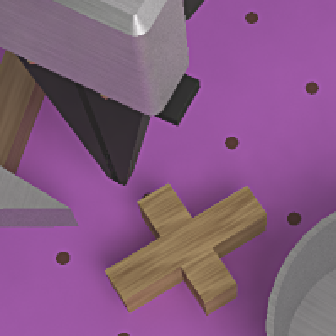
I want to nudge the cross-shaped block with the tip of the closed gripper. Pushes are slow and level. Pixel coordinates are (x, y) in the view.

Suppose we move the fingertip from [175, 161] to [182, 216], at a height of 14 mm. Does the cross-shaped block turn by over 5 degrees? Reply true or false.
true
